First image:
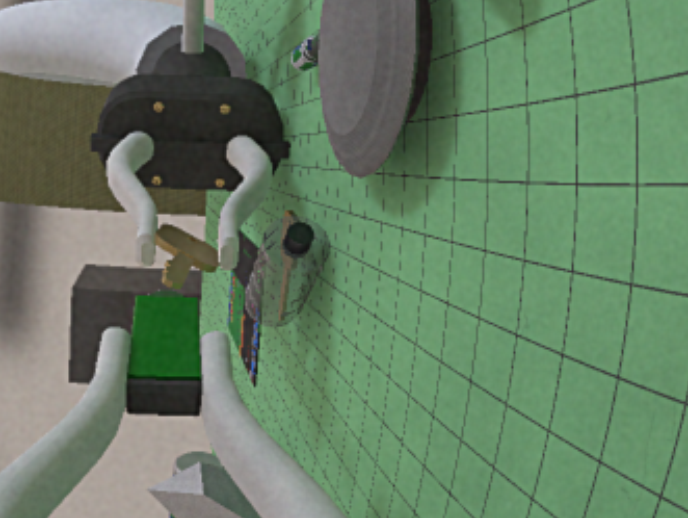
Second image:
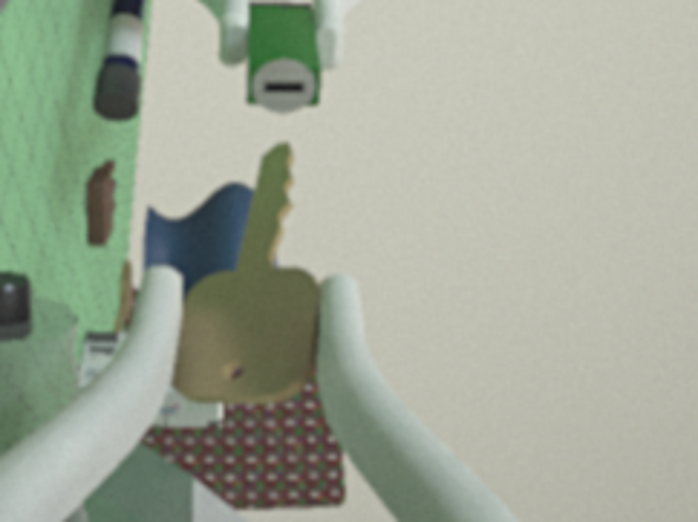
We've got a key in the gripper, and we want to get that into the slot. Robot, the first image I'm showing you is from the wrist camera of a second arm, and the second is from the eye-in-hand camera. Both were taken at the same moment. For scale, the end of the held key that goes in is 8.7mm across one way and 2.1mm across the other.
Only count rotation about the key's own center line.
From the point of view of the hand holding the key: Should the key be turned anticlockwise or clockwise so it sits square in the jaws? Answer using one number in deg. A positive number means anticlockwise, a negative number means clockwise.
-26
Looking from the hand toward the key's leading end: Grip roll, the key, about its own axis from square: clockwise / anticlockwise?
anticlockwise
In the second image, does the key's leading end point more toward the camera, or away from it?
away
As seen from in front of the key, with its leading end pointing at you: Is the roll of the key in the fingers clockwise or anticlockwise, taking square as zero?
clockwise
